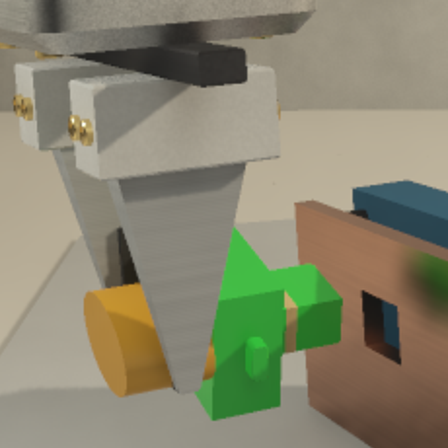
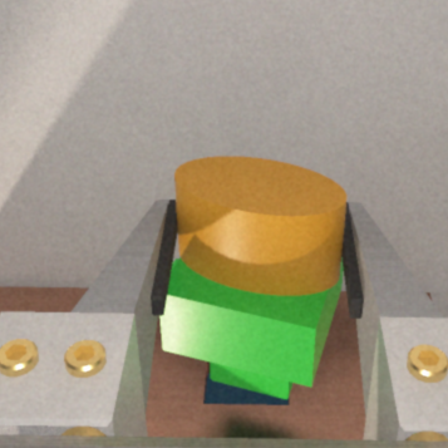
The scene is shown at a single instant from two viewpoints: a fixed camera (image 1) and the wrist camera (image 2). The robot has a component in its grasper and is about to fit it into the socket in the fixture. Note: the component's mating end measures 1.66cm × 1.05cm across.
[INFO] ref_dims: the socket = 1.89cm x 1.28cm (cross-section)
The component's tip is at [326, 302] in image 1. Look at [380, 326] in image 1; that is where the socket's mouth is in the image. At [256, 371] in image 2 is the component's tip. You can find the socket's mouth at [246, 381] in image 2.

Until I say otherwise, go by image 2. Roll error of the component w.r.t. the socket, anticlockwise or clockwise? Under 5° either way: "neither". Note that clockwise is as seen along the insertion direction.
clockwise
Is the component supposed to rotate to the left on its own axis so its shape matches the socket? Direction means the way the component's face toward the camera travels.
no
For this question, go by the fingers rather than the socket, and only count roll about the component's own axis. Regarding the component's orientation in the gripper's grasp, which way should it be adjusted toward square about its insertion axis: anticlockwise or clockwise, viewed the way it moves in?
Anticlockwise
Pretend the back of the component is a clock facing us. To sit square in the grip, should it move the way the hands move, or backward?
It should move backward, 17°.
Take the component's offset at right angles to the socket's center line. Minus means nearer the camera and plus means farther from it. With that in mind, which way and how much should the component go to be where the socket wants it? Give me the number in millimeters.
+7.0 mm
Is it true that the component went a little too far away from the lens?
No
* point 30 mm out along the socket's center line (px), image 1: [248, 352]
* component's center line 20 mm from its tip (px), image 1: [237, 318]
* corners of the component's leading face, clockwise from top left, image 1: [313, 264], [342, 298], [340, 340], [311, 305]
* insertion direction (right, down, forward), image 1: [0.87, -0.10, 0.48]
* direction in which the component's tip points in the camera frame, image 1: [0.87, -0.10, 0.48]
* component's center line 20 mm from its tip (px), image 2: [257, 301]
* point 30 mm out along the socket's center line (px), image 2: [247, 281]
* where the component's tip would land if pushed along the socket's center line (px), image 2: [255, 406]
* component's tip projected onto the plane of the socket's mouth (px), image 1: [374, 293]
